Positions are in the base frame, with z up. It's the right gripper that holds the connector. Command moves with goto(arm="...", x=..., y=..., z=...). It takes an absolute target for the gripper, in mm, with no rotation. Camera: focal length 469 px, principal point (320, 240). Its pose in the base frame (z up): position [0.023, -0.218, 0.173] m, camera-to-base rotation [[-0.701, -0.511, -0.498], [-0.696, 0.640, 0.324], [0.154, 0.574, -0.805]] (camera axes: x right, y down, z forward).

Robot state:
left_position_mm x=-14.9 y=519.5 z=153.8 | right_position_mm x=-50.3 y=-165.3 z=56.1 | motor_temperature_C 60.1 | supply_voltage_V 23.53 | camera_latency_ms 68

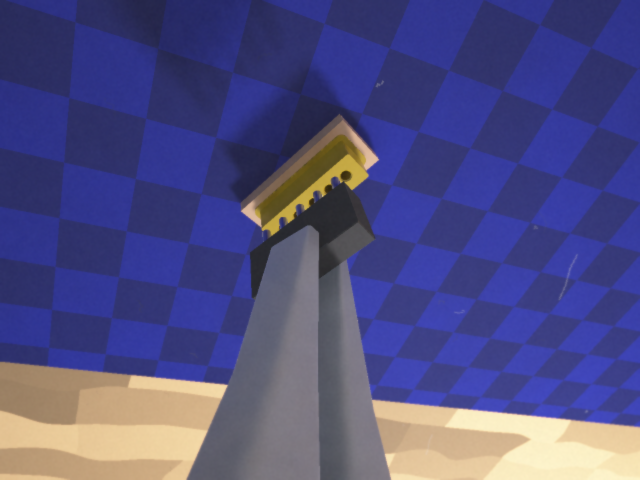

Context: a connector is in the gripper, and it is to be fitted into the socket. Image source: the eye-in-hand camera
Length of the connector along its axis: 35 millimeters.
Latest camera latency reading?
68 ms
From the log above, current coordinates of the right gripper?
x=-50.3 y=-165.3 z=56.1
